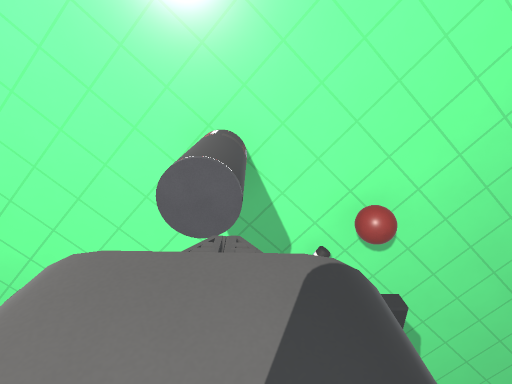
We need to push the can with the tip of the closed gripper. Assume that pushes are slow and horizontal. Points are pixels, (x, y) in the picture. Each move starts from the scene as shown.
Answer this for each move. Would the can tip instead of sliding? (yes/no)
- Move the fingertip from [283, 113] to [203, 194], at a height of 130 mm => yes
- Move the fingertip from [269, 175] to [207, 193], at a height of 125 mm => yes
